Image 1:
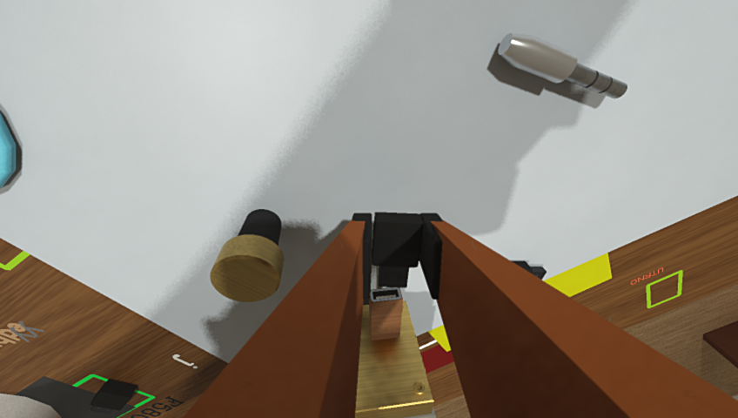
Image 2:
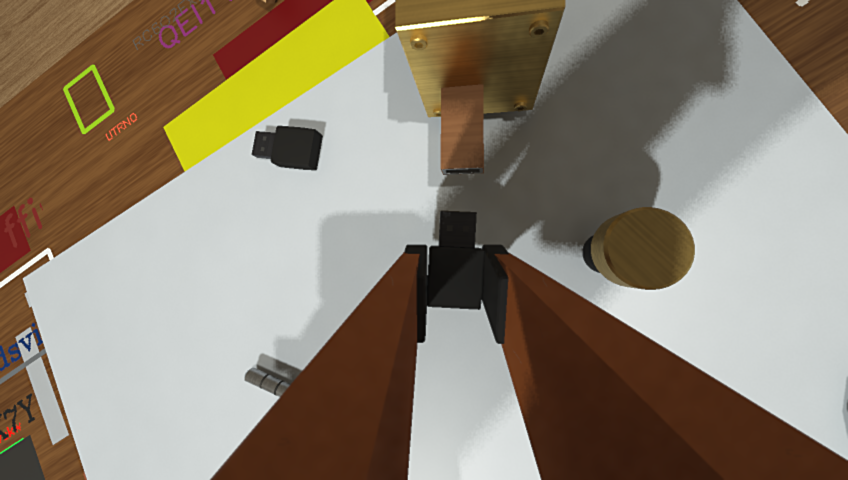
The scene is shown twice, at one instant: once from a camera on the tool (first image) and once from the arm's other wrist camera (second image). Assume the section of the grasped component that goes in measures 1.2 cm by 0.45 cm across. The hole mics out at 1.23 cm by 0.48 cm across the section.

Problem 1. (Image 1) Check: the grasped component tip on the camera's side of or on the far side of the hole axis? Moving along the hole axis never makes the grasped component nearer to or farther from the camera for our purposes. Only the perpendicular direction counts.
Camera's side

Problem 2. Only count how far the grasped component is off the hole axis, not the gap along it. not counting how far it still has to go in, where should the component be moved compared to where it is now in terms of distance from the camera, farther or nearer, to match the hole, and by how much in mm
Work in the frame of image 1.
farther, 8.1 mm

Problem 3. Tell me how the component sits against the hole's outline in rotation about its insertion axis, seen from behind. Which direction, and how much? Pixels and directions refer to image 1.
Clockwise, 8 degrees

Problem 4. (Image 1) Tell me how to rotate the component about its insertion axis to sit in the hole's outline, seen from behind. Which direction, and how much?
Counterclockwise, 8 degrees

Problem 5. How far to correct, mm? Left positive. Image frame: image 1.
2.7 mm

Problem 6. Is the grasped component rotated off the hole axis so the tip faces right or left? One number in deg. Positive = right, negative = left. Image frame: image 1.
-2

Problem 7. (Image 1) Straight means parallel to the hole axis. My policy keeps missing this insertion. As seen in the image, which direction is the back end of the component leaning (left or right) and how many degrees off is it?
Right, 2 degrees

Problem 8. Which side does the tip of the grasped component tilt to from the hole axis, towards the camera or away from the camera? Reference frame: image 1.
Towards

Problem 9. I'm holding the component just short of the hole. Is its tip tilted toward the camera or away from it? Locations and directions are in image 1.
Toward the camera.
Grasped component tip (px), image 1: (392, 284)
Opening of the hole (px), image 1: (385, 294)
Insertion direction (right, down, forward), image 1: [0.01, 0.84, 0.55]
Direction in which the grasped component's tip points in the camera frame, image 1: [-0.04, 0.89, 0.45]
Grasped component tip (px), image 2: (458, 211)
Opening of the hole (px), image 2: (462, 171)
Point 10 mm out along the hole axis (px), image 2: (462, 198)
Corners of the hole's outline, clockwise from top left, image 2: (445, 170), (479, 168), (479, 172), (446, 173)
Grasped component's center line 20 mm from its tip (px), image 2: (455, 270)
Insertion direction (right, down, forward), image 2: [0.01, -1.00, 0.08]
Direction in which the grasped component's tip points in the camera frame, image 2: [0.05, -1.00, -0.04]
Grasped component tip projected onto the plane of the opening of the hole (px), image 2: (458, 164)
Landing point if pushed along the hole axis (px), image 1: (391, 308)

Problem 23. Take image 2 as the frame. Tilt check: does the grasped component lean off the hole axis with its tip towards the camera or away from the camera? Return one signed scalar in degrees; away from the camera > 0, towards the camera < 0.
-7

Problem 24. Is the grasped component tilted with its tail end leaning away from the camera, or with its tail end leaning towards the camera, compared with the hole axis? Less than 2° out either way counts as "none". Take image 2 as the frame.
Away
